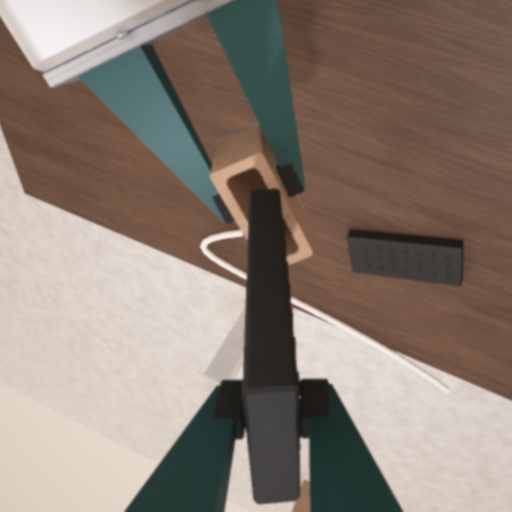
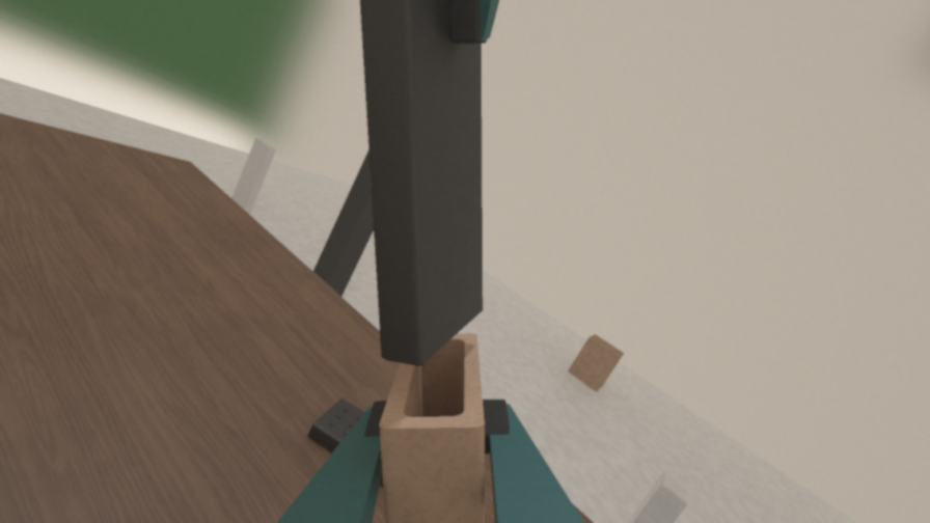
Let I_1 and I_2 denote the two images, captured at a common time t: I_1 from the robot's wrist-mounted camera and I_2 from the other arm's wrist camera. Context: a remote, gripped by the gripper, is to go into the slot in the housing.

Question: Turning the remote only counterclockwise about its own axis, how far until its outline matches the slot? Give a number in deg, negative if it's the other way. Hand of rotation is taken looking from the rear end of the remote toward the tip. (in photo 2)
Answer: 22.7
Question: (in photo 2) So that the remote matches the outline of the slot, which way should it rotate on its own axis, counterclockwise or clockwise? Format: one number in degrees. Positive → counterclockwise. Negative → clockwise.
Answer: 22.7
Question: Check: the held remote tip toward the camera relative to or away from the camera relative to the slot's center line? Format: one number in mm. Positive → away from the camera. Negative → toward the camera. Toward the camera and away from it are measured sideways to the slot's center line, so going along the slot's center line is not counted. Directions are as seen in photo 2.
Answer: 2.9
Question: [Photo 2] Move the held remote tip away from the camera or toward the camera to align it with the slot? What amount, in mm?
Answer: Toward, 2.9 mm
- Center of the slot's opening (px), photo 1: (264, 217)
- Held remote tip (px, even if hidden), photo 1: (267, 235)
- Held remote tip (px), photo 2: (439, 332)
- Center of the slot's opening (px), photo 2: (438, 370)
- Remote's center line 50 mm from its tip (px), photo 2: (434, 160)
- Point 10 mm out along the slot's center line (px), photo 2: (437, 338)
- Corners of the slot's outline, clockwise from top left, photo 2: (421, 339), (463, 338), (464, 415), (401, 416)
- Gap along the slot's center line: 10.6 mm
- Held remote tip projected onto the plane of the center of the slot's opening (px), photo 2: (440, 365)
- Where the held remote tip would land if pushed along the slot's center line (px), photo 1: (266, 222)
